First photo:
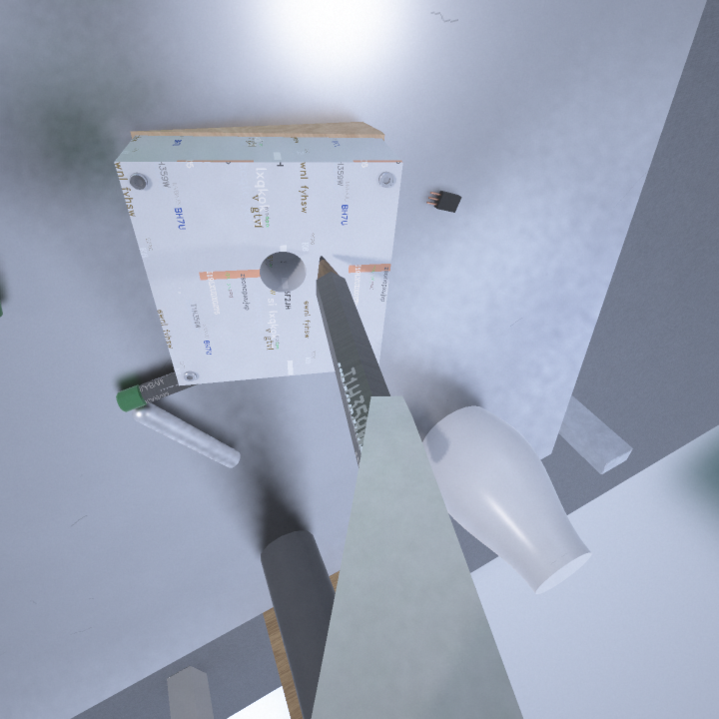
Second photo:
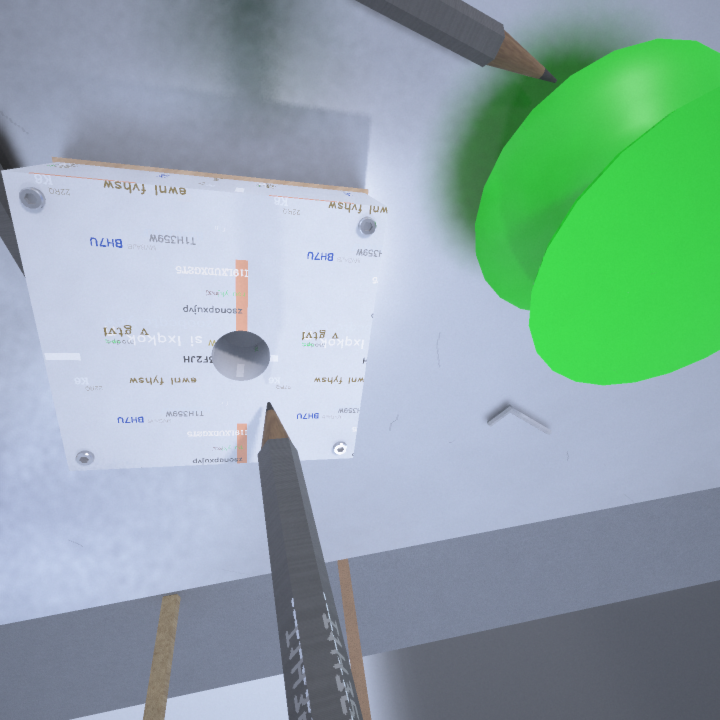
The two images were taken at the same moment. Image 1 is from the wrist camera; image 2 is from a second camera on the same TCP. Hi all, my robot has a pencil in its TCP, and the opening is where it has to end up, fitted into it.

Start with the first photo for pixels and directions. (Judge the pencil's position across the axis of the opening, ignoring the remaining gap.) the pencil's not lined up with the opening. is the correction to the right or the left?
to the left
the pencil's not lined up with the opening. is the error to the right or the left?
to the right
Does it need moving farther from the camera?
Yes.
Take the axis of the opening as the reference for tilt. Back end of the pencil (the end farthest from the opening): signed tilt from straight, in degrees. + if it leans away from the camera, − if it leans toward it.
-5°
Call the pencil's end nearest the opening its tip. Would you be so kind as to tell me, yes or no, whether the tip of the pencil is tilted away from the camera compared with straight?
Yes
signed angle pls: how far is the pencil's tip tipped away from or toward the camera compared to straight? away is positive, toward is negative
+5°
